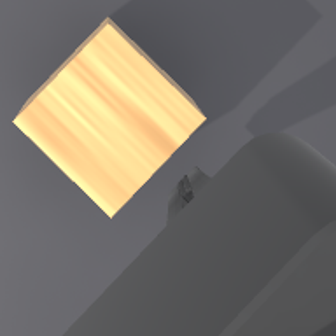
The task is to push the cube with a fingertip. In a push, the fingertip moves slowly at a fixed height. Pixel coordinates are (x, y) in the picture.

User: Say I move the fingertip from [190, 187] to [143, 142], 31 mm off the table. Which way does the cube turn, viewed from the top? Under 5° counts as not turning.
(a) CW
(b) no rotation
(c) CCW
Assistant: b
